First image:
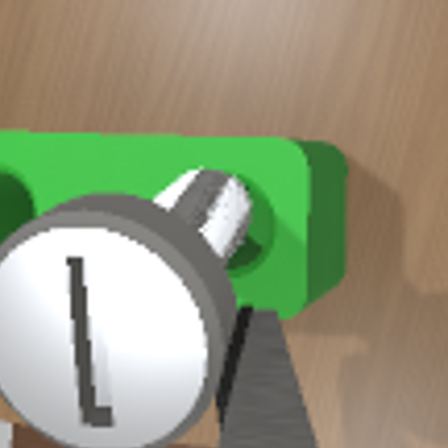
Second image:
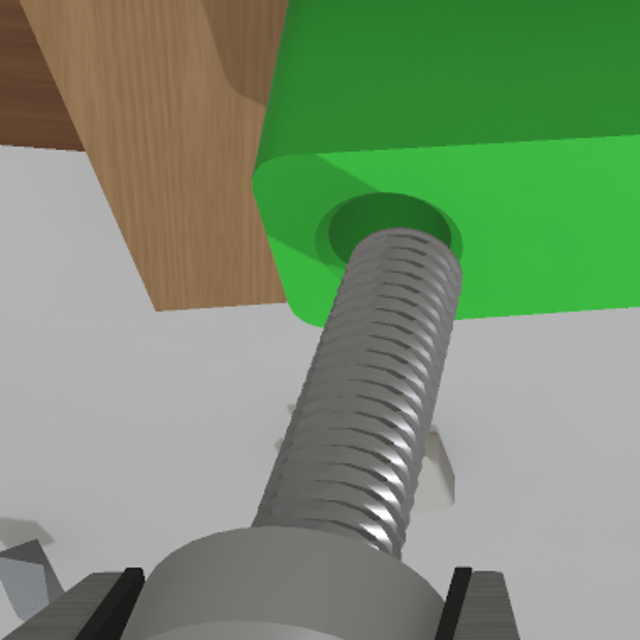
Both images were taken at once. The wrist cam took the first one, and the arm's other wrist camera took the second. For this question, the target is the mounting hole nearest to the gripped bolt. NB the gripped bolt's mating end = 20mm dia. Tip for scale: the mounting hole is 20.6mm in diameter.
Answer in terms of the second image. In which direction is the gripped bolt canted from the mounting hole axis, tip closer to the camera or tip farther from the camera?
Farther
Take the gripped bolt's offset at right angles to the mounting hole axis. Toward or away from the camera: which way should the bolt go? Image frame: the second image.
Toward the camera
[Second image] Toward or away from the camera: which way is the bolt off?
Away from the camera
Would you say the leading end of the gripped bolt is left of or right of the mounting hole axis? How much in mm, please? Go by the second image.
3.1 mm right
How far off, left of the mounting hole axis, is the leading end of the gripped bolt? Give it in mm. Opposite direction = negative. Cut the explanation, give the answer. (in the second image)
-3.1
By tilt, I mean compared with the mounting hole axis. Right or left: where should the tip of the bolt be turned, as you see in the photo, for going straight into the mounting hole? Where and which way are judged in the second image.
left
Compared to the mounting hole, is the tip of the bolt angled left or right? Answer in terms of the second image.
Right.
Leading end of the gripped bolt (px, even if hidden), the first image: [209, 210]
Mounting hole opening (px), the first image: [224, 225]
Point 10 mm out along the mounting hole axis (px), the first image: [210, 228]
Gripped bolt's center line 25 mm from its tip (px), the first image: [185, 237]
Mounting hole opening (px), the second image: [389, 245]
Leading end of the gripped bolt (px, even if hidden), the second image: [406, 271]
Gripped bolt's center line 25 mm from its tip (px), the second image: [378, 369]
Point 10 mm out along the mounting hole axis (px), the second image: [386, 288]
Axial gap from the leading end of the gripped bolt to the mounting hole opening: 3.1 mm
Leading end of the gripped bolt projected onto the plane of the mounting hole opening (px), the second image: [407, 258]
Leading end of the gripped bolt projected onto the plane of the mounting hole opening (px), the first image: [213, 209]
